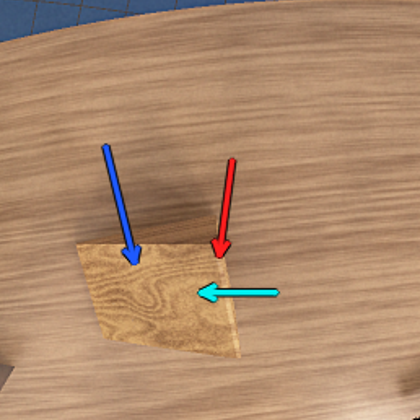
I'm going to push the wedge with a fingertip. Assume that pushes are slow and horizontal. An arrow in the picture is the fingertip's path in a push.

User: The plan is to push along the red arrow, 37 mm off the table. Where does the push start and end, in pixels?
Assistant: From (232, 160) to (219, 255)

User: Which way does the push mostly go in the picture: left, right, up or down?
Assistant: down

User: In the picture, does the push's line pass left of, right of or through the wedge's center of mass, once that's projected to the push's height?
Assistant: Right of it

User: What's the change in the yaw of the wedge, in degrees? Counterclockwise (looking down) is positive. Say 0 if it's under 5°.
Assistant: -14
